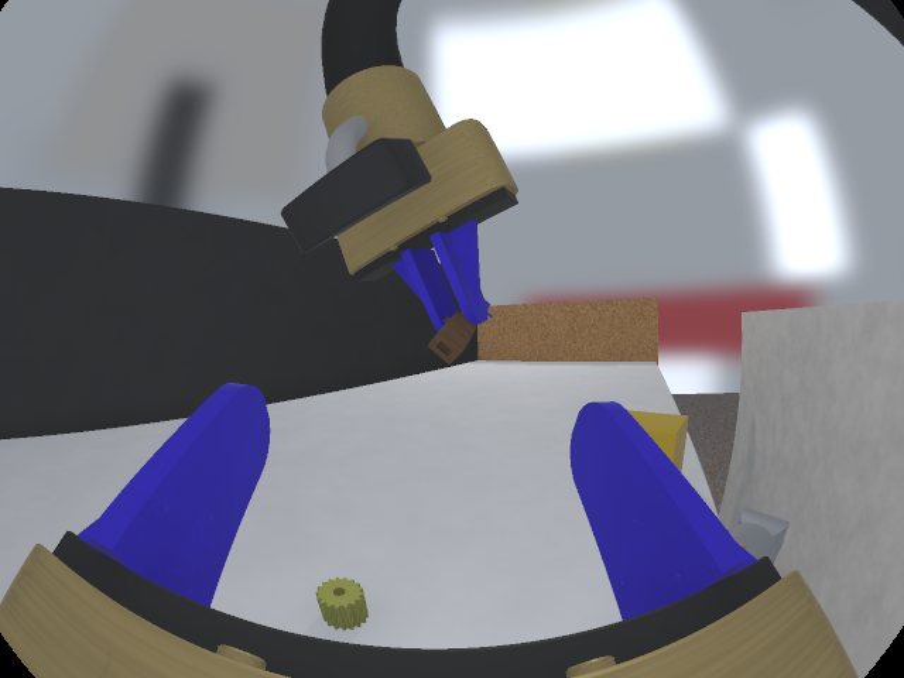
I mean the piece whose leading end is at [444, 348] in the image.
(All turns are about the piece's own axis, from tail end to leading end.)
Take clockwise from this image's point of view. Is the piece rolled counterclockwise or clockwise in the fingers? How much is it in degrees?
22° counterclockwise

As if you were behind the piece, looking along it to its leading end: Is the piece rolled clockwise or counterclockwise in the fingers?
Clockwise

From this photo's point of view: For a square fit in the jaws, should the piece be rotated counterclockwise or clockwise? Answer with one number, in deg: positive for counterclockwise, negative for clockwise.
-22

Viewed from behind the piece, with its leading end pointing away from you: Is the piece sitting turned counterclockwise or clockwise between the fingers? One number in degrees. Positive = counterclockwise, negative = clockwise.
-22
